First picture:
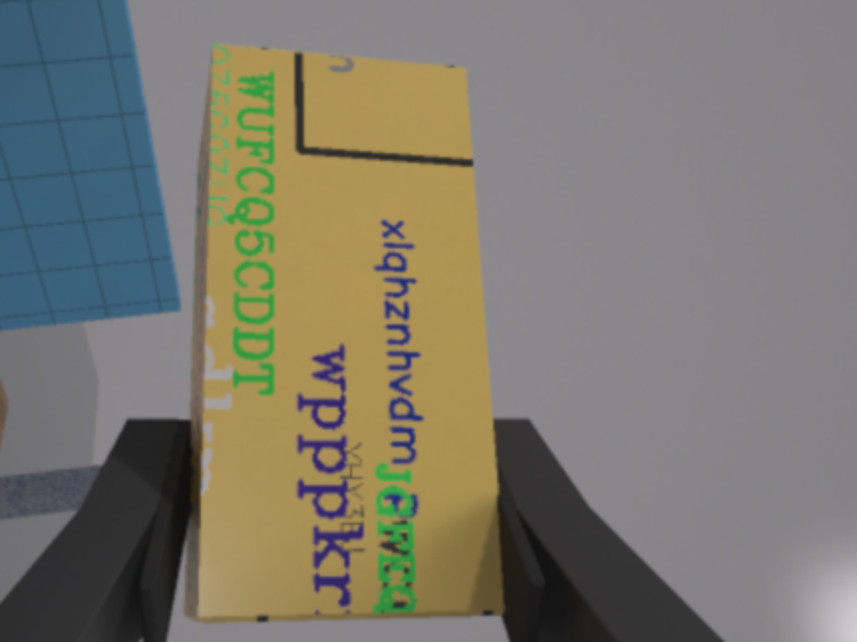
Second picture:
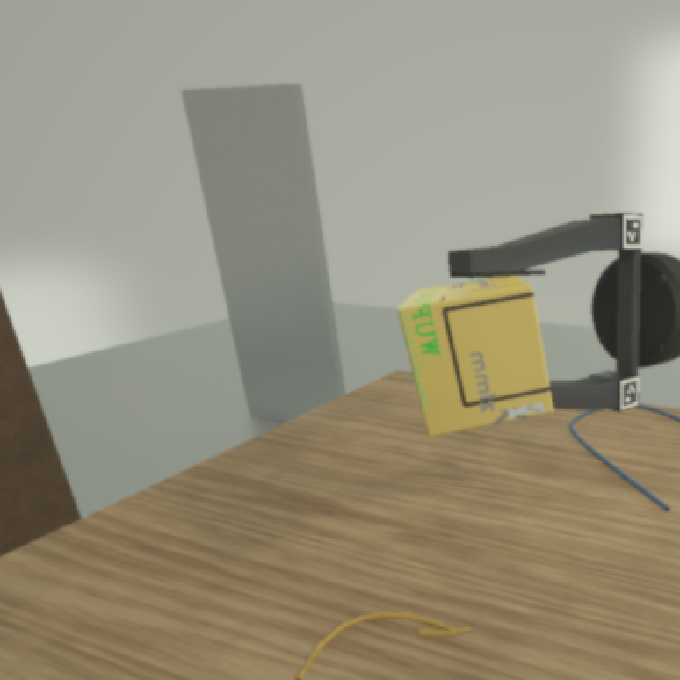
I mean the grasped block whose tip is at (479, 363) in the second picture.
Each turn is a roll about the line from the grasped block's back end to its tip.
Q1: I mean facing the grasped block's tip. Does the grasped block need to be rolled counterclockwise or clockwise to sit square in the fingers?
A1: Clockwise
